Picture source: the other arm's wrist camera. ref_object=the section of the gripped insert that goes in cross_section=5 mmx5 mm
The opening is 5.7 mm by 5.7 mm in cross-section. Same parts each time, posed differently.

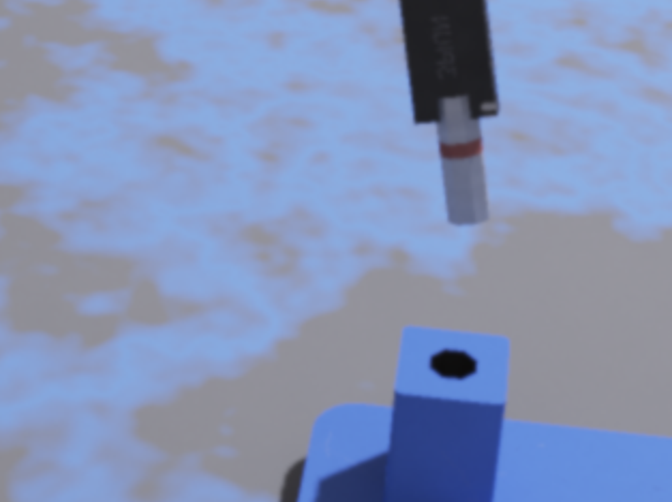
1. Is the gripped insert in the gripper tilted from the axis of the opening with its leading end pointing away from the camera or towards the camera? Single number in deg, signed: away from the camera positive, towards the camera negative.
-14.4
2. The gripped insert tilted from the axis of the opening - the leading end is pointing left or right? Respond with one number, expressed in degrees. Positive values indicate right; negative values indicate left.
12.9

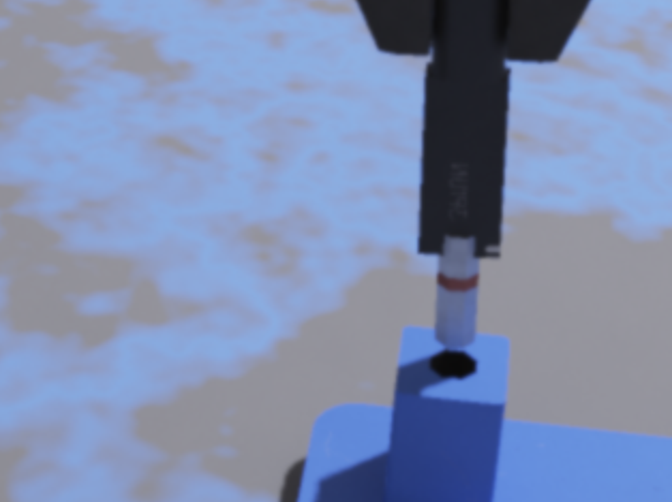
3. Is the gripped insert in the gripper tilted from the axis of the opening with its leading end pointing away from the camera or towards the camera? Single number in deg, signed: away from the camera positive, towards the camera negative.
-0.8
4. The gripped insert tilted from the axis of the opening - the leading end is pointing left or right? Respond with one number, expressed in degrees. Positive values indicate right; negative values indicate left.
3.0

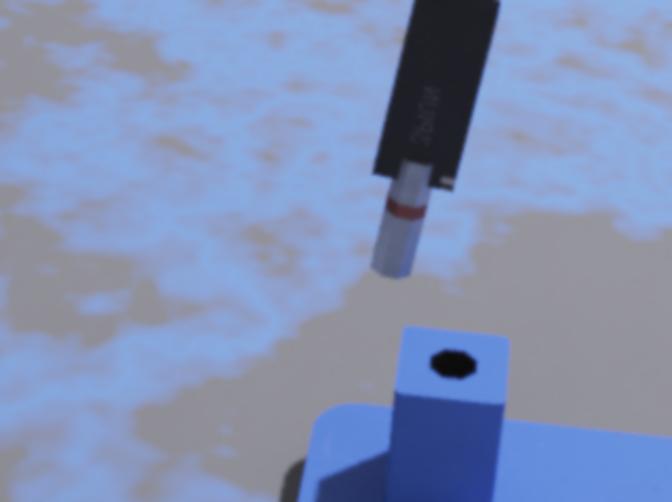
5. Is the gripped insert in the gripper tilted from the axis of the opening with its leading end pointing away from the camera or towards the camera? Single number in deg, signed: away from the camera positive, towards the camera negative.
-4.8
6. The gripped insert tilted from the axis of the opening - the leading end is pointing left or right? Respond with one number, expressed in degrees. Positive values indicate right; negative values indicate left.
-7.5

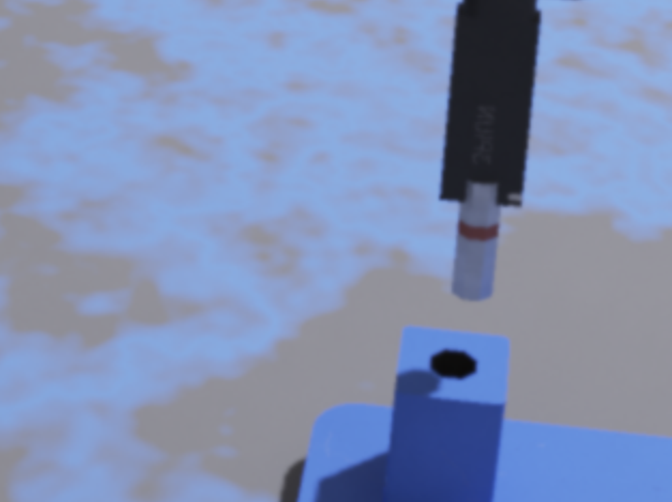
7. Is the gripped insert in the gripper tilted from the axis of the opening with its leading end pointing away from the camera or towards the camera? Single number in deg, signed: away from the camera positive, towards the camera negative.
-5.1
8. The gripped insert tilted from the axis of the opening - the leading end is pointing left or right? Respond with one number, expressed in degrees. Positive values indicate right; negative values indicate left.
0.9

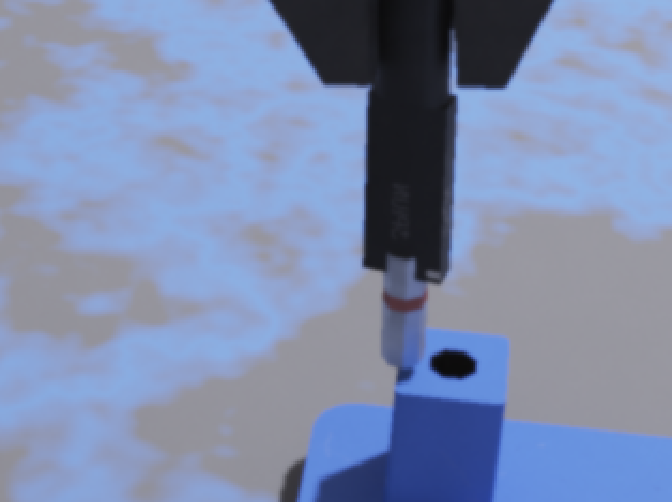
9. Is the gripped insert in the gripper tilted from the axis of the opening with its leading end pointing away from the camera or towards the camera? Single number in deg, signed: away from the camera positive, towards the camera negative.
-0.1
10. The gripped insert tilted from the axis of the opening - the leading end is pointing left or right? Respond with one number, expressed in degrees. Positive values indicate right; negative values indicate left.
3.0

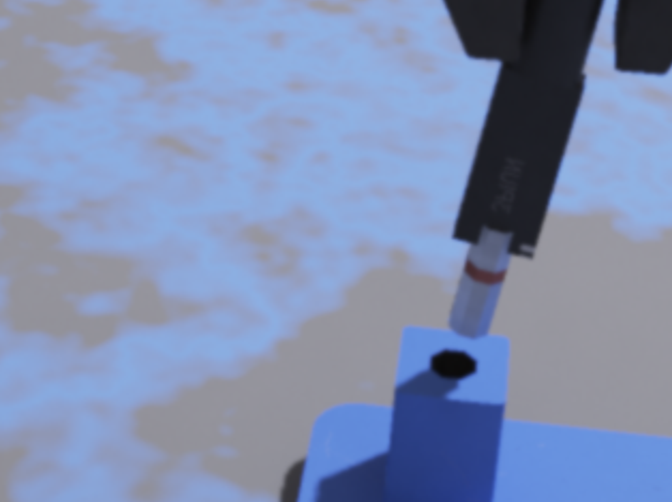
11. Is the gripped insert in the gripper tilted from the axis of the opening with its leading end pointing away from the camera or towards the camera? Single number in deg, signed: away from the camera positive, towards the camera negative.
0.1
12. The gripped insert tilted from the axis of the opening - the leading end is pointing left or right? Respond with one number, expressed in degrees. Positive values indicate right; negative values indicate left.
-8.4

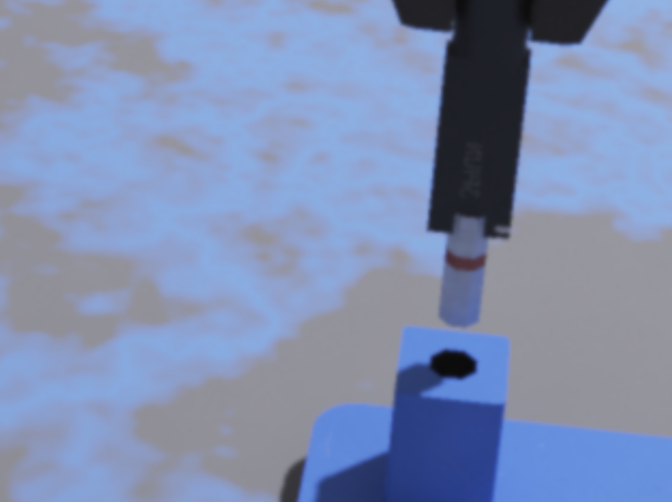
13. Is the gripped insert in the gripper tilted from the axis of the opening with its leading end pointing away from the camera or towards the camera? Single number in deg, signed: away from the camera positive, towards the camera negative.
0.0
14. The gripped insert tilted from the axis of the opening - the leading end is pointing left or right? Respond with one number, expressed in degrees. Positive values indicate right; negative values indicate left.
0.0

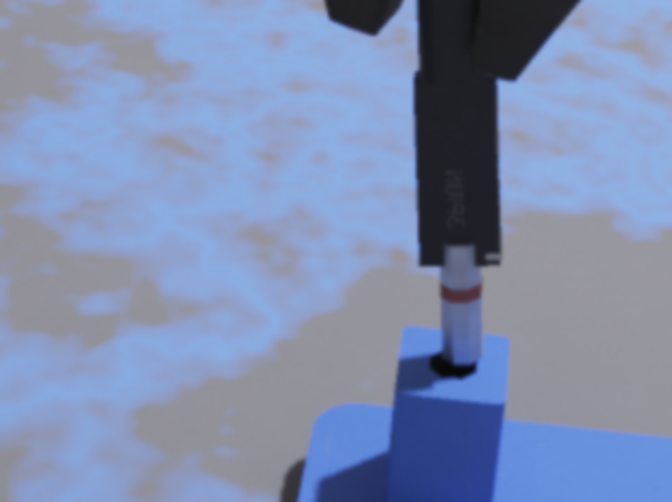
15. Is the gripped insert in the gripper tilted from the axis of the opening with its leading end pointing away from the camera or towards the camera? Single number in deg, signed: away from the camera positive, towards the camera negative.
-7.5
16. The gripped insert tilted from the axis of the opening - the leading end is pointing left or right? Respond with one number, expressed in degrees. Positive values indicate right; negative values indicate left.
7.3
